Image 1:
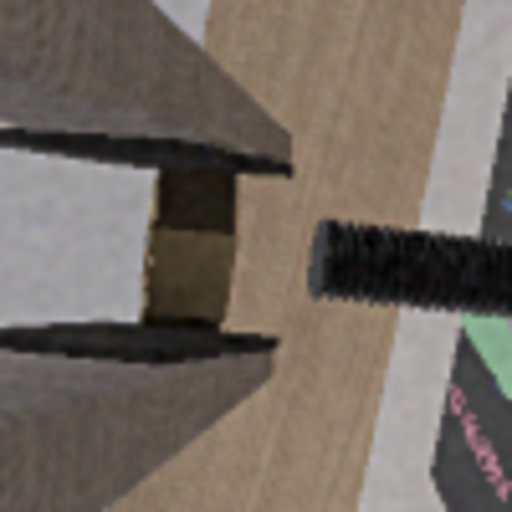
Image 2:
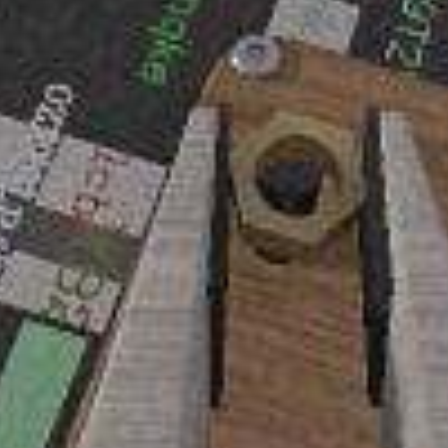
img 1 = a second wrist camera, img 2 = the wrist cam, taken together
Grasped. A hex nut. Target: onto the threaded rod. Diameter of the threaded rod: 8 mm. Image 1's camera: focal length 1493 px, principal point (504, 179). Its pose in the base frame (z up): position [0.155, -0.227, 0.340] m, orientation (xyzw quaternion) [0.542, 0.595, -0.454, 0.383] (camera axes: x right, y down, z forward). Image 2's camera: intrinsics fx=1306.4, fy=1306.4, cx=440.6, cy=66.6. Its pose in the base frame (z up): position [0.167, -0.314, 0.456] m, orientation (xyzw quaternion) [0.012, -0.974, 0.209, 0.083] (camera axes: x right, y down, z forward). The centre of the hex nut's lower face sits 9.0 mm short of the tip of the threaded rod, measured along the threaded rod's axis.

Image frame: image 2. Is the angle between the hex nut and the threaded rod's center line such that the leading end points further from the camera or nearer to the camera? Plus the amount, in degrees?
1° nearer
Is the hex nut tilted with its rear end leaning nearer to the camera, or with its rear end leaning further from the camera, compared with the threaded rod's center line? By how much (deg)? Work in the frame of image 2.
1° further
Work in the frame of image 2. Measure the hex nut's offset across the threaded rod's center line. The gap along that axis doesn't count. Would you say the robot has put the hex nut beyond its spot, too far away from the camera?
No
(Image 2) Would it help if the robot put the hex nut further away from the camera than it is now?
Yes
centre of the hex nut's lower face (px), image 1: (228, 253)
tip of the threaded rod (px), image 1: (316, 258)
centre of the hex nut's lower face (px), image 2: (294, 198)
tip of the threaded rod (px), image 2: (293, 161)
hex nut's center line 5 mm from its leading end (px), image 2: (296, 181)
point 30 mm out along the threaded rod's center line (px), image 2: (314, 51)
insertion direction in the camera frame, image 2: [-0.17, 0.41, 0.90]
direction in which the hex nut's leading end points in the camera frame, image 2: [-0.15, 0.43, 0.89]
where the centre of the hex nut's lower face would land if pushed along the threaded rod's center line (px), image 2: (289, 223)
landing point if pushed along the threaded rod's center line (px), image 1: (330, 265)
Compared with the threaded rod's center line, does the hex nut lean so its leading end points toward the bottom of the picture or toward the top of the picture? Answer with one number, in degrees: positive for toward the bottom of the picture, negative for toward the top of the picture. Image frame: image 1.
-1
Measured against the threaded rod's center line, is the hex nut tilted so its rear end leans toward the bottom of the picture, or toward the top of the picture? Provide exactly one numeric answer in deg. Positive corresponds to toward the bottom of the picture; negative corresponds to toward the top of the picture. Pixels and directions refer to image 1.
1
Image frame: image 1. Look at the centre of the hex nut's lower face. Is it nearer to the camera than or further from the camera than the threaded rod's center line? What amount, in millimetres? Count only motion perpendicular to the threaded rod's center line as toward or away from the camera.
7.5 mm nearer
